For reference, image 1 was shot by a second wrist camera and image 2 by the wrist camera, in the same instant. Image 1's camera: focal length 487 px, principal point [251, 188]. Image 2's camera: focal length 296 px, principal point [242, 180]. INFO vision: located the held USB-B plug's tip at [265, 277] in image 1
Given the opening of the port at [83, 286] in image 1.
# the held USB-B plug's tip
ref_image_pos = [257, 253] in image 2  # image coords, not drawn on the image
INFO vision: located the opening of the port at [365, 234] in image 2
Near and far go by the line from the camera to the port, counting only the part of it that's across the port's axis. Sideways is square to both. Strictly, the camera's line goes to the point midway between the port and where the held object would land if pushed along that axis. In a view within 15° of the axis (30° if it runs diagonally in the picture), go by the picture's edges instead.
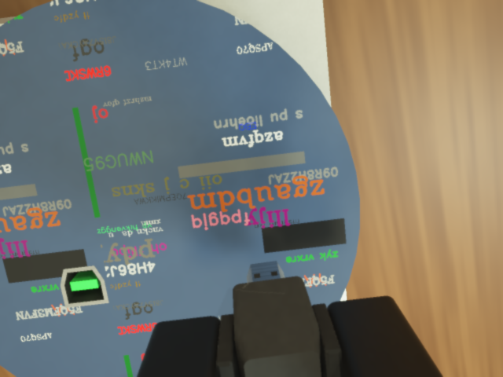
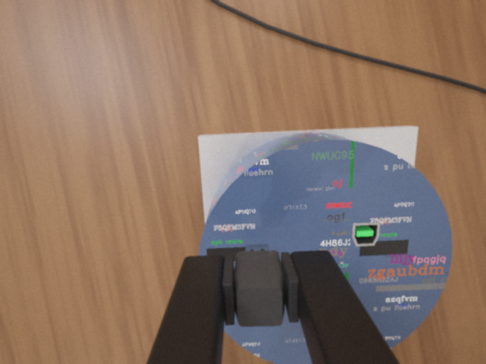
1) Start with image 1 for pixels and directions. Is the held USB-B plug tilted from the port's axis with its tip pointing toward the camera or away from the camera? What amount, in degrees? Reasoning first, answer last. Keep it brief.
Tip at [265, 277]
30 mm back along its center line: [281, 368]
If it were straight, that would be at [272, 356]
The difference has a component of 9.2 px away from the camera
At about 5.76 px/mm, that's 9.2 / 5.76 = 1.6 mm
Its rear end leans asin(1.6 / 30) = 3° that way, so its tip points toward the camera
Final answer: 3 degrees toward

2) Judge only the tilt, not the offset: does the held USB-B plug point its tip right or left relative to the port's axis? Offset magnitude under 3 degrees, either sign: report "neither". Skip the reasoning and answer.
Left

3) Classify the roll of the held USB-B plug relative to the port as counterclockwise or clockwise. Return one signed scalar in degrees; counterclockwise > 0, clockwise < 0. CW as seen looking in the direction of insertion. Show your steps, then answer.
Across its tip, its midline runs from [246, 279] to [283, 274]
Matched to the port, that would run from [246, 279] to [283, 274]
So it's rolled about 0°
Final answer: 0

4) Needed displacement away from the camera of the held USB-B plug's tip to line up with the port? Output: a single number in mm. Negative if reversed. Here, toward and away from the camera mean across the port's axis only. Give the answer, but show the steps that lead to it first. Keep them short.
Image 1: tip at [265, 277], port at [83, 286]
Image 2: tip at [257, 253], port at [365, 234]
Let g be the gap along the axis, d the offset away from image 1's camera, and s the offset to the right in image 1
s ≈ 37.9 mm
In image 1 it looks -22.0 mm out along the axis: 0.51 g + 0.82 d - 0.26 s = -22.0
In image 2 it looks -19.1 mm out along the axis: 0.54 g - 0.28 d - 0.79 s = -19.1
Solving: g = 9.4 mm, d = -20.6 mm
Final answer: 20.6
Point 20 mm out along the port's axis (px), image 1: [50, 330]
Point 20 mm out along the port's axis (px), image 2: [391, 260]
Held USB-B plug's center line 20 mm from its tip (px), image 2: [258, 280]
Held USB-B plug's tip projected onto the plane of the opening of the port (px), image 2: [255, 242]
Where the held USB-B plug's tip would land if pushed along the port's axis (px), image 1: [263, 260]

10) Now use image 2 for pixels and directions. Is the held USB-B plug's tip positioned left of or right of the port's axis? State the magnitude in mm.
39.0 mm left

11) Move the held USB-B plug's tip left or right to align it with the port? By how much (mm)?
39.0 mm right
